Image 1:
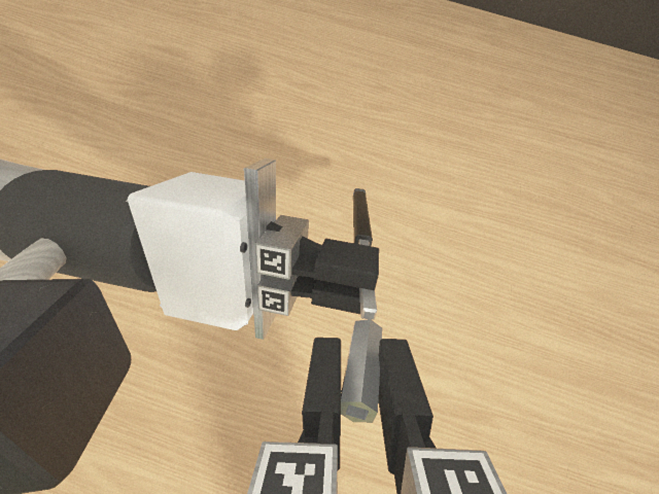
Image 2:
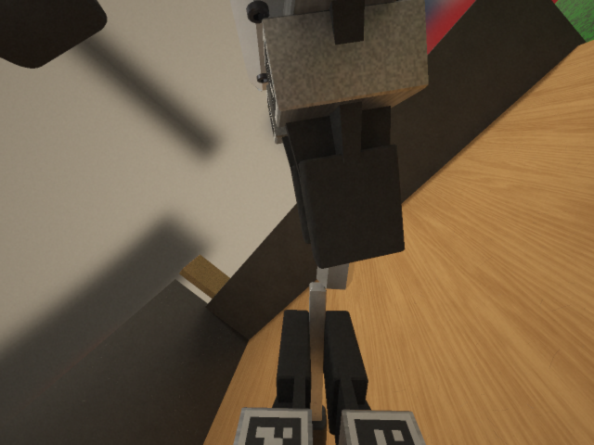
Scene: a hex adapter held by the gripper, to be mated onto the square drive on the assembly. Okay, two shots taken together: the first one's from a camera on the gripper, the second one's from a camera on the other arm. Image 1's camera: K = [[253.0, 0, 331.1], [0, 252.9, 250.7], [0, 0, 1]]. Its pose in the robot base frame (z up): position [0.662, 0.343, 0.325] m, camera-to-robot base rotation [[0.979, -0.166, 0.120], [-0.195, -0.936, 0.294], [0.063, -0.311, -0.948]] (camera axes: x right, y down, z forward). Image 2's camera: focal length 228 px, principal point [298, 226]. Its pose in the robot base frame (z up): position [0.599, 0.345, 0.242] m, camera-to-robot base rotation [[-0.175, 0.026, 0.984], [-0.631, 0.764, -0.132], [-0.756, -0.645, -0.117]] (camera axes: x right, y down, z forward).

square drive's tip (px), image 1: [369, 315]
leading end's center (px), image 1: [367, 329]
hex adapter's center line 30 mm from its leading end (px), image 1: [359, 395]
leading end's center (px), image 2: [334, 280]
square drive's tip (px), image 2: [317, 284]
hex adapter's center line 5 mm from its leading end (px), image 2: [335, 269]
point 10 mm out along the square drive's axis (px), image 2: [318, 261]
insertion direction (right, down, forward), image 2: [-0.01, 0.97, 0.23]
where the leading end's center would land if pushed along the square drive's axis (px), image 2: [334, 284]
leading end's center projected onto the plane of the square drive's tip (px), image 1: [366, 325]

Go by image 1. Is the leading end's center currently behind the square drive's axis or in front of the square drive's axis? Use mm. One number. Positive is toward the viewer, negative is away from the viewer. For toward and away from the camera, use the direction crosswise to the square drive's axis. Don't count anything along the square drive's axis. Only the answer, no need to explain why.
-6

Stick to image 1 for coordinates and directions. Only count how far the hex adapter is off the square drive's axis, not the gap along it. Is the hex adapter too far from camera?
Yes

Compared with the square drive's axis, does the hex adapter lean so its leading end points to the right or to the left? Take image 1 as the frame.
right

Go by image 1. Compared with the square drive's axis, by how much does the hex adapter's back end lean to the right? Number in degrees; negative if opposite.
-8

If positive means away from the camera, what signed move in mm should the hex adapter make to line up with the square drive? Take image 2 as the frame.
-1 mm

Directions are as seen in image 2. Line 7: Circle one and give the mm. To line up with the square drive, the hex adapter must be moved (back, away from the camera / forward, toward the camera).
Forward, toward the camera, 1 mm
